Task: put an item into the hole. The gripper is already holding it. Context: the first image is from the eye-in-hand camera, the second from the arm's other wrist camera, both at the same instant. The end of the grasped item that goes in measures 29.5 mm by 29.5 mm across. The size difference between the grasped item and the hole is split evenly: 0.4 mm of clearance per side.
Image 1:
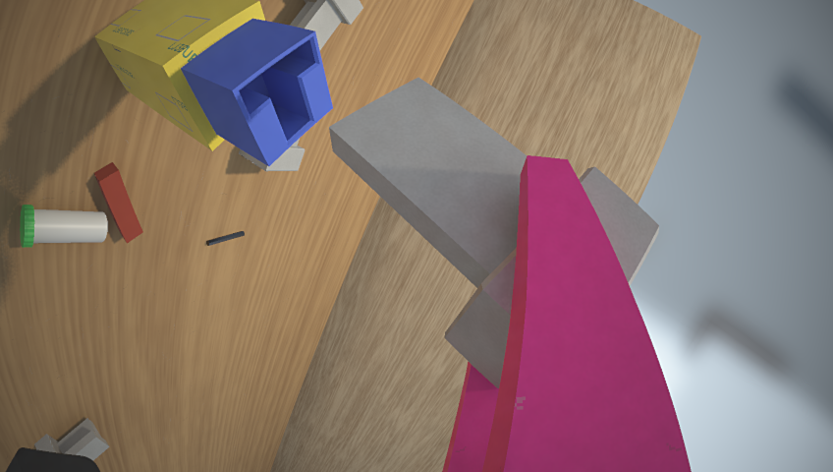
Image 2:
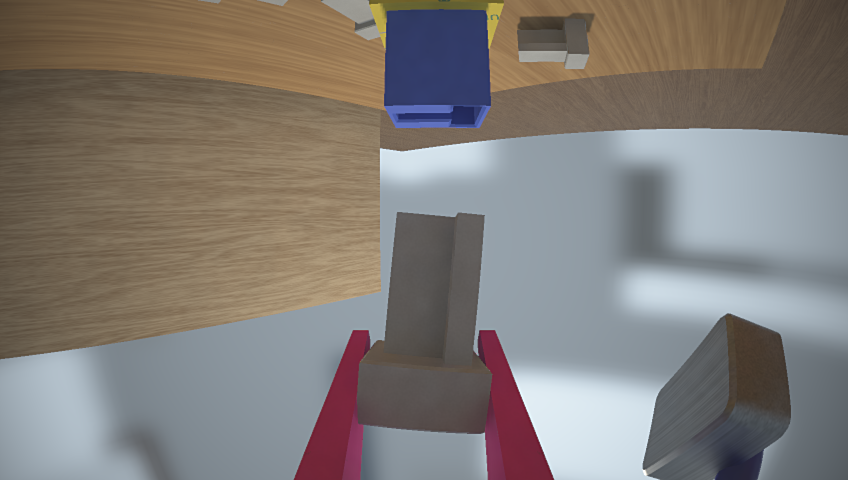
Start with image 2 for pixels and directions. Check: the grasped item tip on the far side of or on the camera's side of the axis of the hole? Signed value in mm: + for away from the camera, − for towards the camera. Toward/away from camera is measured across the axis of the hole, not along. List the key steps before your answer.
Image 2: tip at (438, 218), hole at (437, 117)
Image 1: tip at (377, 138), hole at (289, 99)
Let g be the gap along the axis, d the offset away from image 2's camera, and s the offset to the right in image 2
s ≈ 0.1 mm
In image 2 it looks 36.4 mm out along the axis: 0.97 g + 0.24 d = 36.4
In image 1 it looks 0.0 mm across the axis (down is positive): -0.81 d - 0.59 s = 0.0
Solving: g = 37.5 mm, d = -0.1 mm
So: -0.1
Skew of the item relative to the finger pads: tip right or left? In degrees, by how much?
right, 5°
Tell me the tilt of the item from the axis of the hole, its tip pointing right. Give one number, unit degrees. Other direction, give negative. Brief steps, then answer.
Tip at (438, 218)
50 mm back along its center line: (425, 355)
If it were straight, that would be at (437, 347)
The difference has a component of 11.2 px left
At about 2.66 px/mm, that's 11.2 / 2.66 = 4.2 mm
Its tail end leans asin(4.2 / 50) = 5° that way, so its tip points right
So: 5
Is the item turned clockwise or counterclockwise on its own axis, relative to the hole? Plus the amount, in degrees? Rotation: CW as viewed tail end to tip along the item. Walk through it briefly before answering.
Across its tip, its midline runs from (397, 214) to (477, 222)
Matched to the hole, that would run from (398, 215) to (478, 222)
So it's rolled about 2° clockwise
So: clockwise, 2°
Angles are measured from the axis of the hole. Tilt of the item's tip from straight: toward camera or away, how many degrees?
Away, 12°
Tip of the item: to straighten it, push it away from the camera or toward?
Toward
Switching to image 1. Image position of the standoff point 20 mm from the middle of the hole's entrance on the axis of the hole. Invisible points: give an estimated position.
(332, 118)
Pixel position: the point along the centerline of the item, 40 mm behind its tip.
(484, 232)
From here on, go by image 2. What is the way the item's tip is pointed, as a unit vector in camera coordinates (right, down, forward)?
[0.09, -0.99, 0.12]
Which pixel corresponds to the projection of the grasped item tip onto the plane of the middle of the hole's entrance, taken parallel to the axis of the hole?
(437, 117)
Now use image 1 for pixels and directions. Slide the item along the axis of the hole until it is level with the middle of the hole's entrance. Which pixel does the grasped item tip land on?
(289, 99)
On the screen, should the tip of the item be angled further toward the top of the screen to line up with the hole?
No
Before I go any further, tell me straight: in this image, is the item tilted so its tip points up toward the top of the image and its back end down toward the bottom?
Yes
